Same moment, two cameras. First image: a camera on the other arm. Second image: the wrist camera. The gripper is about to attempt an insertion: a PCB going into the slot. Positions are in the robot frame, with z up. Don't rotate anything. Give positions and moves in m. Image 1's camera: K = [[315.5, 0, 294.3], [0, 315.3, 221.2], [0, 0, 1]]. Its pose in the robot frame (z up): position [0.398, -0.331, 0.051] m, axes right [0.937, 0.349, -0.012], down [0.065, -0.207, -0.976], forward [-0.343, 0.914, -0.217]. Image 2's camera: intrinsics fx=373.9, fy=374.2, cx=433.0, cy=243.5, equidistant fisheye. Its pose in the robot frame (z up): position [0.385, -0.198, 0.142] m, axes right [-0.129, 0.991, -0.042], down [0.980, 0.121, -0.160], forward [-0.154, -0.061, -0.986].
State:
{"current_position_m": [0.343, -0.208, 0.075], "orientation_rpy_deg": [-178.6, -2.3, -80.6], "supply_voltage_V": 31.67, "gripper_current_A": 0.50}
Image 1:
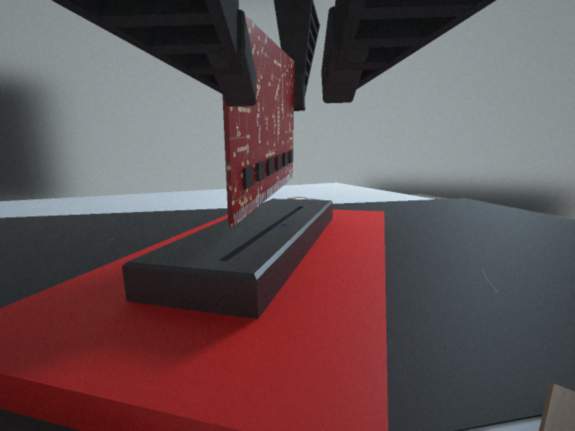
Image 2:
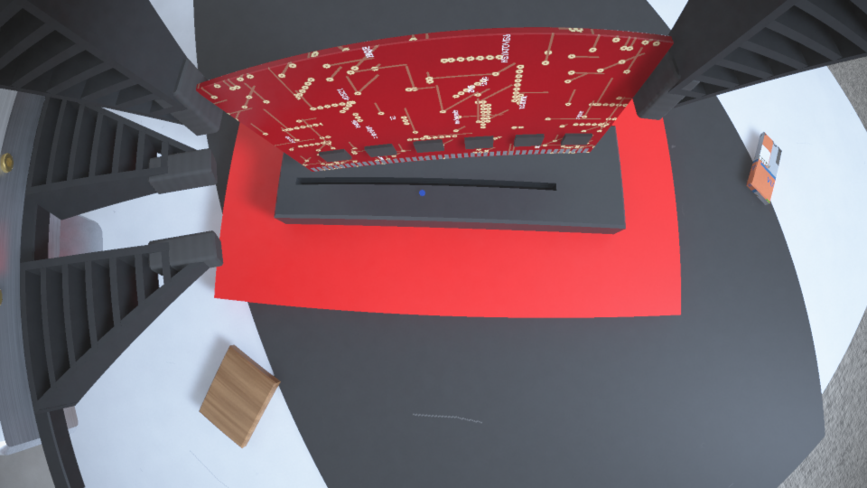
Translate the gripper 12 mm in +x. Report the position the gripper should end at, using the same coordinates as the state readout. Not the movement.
[0.355, -0.208, 0.075]
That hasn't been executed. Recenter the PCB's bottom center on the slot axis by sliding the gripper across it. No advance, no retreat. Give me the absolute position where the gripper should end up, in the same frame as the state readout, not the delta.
[0.349, -0.216, 0.075]
